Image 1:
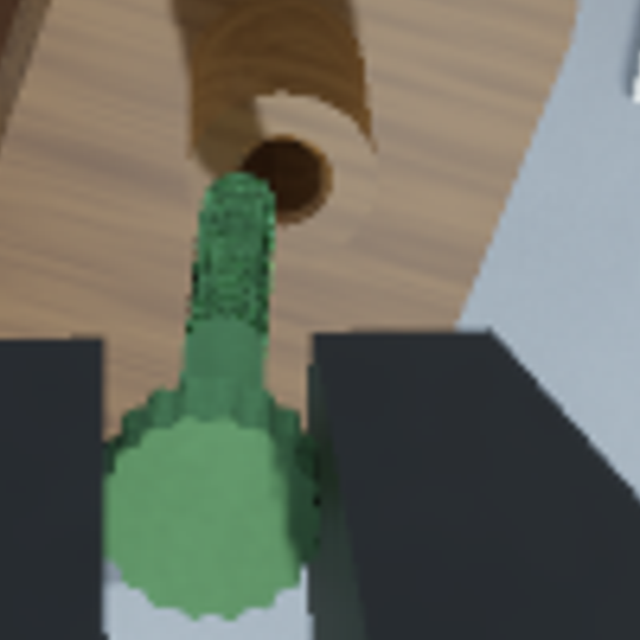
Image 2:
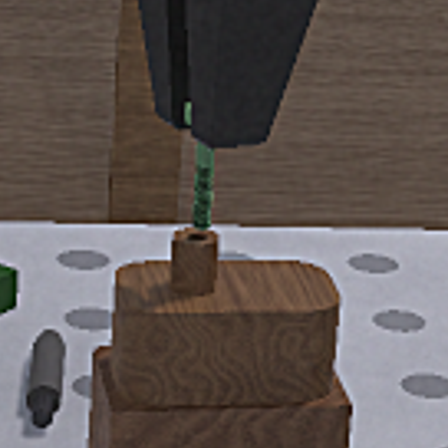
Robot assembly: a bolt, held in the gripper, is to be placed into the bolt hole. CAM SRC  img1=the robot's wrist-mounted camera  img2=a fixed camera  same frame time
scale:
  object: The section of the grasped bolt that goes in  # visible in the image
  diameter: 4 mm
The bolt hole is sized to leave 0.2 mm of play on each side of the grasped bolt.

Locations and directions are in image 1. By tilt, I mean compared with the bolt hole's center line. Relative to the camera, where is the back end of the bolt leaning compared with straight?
Toward the camera
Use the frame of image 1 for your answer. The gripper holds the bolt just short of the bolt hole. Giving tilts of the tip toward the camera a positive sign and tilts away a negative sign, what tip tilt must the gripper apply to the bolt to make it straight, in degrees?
+2°
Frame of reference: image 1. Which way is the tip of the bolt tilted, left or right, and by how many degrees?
Right, 3 degrees
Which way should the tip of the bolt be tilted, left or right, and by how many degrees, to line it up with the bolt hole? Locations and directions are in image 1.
Left, 3 degrees
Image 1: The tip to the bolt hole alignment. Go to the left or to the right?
right
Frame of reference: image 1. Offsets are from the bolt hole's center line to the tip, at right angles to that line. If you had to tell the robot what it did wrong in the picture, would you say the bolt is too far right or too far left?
I'd say it's too far left.
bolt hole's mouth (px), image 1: [282, 180]
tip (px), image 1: [238, 206]
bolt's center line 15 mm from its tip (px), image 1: [224, 357]
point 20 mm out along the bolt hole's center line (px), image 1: [293, 397]
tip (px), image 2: [201, 226]
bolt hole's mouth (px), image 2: [196, 236]
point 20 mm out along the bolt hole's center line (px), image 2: [202, 149]
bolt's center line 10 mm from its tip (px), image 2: [203, 184]
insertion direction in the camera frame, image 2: [-0.12, 0.94, 0.31]
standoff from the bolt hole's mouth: 3.1 mm
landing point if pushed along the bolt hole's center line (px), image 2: [200, 240]
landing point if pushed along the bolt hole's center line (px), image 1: [238, 176]
